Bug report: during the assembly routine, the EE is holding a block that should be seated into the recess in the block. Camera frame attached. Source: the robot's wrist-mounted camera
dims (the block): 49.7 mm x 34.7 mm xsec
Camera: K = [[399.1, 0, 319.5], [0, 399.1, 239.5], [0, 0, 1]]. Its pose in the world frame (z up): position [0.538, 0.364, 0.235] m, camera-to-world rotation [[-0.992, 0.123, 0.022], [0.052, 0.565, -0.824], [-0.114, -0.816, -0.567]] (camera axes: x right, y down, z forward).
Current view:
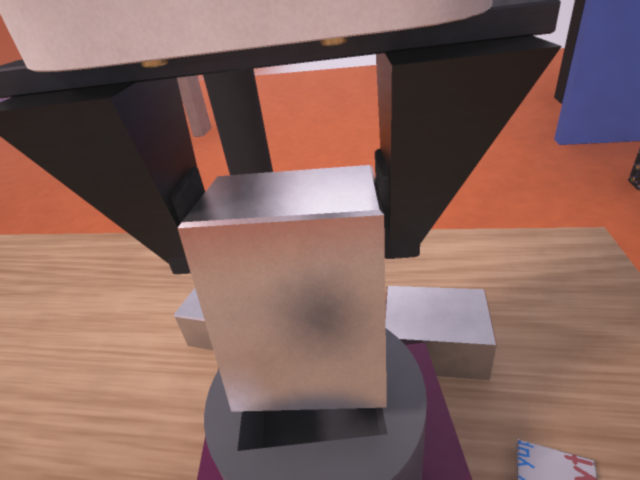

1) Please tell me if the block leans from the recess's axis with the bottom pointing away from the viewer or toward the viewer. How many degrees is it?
6° toward

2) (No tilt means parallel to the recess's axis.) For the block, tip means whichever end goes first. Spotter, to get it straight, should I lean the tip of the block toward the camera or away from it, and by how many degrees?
Away from the camera, 6°

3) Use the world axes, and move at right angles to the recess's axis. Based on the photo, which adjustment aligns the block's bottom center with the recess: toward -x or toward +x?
+x

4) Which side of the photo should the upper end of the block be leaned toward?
The left.

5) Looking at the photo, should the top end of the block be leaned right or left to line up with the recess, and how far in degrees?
Left, 2°

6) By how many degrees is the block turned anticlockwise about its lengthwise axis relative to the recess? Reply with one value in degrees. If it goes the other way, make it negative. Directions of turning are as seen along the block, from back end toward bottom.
-5

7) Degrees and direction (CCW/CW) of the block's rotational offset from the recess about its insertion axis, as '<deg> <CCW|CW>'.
5 CW

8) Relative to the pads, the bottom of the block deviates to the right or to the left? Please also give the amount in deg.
1° left

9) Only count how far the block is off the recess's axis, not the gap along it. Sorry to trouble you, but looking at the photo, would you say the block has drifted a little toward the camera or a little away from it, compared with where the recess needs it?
away

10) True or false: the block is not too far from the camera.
False

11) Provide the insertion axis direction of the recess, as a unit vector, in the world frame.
[0.00, 0.00, -1.00]

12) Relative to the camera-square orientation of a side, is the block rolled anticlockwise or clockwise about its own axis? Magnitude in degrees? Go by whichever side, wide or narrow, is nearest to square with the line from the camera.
9° clockwise

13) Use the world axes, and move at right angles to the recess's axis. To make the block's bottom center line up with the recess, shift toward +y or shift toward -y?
+y

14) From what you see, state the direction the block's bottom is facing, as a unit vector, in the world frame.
[0.03, 0.10, -0.99]

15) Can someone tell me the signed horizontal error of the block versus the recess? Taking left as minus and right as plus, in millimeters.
+2.2 mm
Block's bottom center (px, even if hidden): (311, 369)
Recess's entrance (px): (310, 395)
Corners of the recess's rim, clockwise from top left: (247, 363), (370, 349), (387, 434), (237, 451)
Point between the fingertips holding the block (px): (295, 247)
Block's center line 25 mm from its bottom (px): (303, 314)
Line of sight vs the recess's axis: 35°
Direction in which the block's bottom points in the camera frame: [0.09, 0.87, 0.48]

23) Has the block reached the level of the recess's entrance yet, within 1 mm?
No
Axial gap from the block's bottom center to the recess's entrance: 0.0131 m
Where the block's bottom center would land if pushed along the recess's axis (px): (315, 391)
